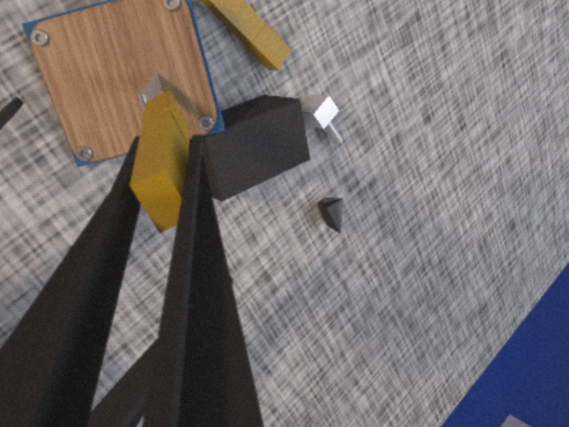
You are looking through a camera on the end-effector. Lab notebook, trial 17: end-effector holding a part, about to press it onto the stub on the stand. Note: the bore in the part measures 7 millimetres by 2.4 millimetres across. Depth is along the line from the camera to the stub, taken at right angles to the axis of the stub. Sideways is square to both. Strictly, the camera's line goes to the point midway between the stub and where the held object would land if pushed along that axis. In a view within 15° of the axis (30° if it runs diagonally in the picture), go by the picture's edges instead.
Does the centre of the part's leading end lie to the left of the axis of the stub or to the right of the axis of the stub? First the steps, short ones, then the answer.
Leading end at (167, 113), stub at (143, 102)
Gap along the axis ≈ 2.1 mm
Pushed straight on, it lands at (167, 111)
Its miss has a component of 25.7 px to the right
Scale that way ≈ 3.06 px/mm
Offset = 25.7 / 3.06 = 8.4 mm
=> Right
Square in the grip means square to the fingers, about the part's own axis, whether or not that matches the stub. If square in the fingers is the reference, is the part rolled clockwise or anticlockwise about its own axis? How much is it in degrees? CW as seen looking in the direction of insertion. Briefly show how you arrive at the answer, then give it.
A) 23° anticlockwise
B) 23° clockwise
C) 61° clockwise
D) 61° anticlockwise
Across its leading end, its midline runs from (155, 119) to (179, 107)
Square in the fingers, that would run from (153, 114) to (180, 112)
So it's rolled about 23° anticlockwise
=> A
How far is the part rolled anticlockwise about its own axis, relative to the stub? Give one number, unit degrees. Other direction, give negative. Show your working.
Across its leading end, its midline runs from (155, 119) to (179, 107)
Matched to the stub, that would run from (154, 117) to (180, 109)
So it's rolled about 11° anticlockwise
=> 11
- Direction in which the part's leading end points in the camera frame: [-0.10, -0.38, 0.92]
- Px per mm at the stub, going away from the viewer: 2.9
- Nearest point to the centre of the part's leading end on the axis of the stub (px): (142, 104)
